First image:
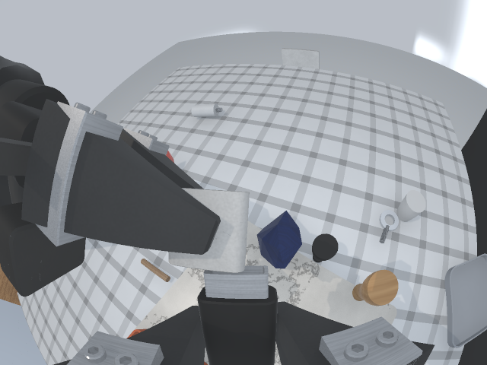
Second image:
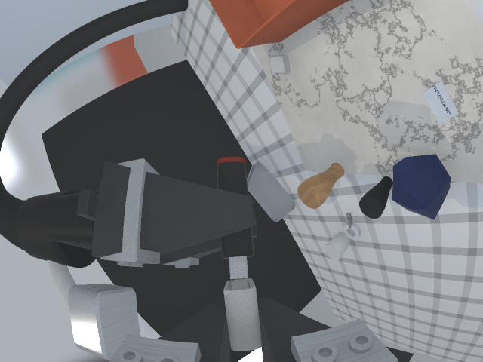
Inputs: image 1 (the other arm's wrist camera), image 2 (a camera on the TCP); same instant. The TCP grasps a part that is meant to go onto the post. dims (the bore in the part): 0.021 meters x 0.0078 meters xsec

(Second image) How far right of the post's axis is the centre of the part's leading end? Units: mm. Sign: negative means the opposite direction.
0
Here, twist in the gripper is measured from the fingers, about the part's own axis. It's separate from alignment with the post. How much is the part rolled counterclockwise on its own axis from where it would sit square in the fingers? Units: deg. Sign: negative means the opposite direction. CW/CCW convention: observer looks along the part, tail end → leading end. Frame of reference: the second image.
0
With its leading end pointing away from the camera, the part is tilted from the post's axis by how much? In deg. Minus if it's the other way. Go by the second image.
-5
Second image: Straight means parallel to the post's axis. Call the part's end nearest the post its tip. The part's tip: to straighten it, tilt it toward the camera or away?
Away, by 5°.
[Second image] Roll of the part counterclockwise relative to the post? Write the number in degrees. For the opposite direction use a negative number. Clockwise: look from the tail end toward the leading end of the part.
2
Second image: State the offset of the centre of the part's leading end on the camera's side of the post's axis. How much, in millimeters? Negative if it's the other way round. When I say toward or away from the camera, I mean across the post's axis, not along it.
9
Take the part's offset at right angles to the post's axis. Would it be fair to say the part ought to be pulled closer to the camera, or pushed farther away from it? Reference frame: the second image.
pushed
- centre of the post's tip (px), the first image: (236, 270)
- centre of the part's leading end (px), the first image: (207, 263)
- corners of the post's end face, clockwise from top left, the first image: (208, 265), (267, 265), (268, 274), (202, 273)
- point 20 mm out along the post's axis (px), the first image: (233, 209)
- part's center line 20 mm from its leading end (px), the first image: (209, 202)
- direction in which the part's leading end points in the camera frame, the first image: [-0.06, 1.00, -0.03]
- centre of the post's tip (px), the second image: (238, 277)
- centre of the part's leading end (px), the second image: (239, 283)
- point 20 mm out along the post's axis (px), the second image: (242, 319)
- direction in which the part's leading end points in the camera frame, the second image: [-0.10, -0.94, 0.32]
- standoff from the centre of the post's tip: 2 mm
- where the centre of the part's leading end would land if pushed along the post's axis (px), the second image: (239, 278)
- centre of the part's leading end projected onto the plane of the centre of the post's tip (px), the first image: (207, 269)
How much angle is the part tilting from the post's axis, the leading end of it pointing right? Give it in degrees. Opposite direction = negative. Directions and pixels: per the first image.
-5
